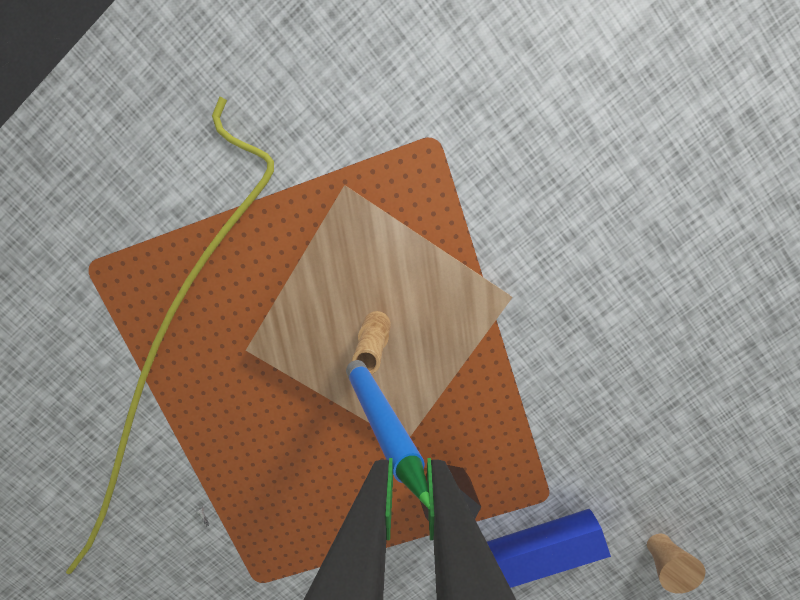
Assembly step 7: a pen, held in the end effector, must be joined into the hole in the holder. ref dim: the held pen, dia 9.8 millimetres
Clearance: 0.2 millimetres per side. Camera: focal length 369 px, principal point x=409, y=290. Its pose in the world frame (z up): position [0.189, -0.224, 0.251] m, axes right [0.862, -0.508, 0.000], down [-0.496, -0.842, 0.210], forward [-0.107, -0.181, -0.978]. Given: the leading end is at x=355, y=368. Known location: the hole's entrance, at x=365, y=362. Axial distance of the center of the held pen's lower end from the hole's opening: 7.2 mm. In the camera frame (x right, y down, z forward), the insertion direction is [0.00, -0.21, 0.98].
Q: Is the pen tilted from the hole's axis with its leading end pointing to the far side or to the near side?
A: far side

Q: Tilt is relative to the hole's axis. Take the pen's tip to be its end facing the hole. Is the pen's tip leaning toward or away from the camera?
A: It's leaning away from the camera.

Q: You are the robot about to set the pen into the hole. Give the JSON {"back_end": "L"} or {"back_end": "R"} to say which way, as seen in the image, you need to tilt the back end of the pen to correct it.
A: {"back_end": "L"}

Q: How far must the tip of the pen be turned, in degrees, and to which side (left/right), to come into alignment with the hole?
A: 19 degrees, right

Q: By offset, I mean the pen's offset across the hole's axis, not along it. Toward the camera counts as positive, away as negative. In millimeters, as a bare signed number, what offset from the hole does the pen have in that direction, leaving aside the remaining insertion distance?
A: -1.5

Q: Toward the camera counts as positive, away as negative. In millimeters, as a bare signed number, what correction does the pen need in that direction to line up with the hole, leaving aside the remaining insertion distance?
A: 1.5

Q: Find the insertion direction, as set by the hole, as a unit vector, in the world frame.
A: [0.00, 0.00, -1.00]

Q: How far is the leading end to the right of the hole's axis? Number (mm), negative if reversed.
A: -3.9

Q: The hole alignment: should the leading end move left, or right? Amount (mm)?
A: 3.9 mm right

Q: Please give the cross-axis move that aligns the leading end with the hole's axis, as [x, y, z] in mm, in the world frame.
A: [3.7, -1.9, 0.0]

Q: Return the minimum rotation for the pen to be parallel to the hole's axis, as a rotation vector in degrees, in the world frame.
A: [-10, -17, 0]

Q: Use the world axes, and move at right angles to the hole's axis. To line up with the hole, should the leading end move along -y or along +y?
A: -y
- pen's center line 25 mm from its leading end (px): x=367, y=391
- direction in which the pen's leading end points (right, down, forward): [-0.34, -0.19, 0.92]
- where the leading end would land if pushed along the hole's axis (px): x=357, y=362
